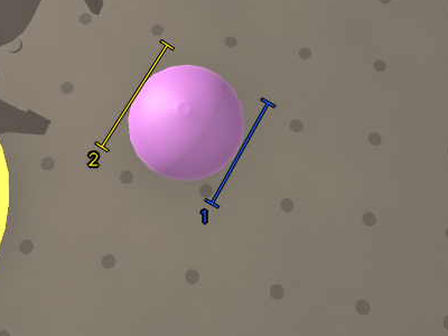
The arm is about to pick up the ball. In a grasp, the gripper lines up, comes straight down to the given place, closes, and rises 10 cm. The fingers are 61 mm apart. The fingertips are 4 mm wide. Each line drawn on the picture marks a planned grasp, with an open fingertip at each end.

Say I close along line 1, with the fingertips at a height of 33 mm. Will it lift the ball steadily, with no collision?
No.
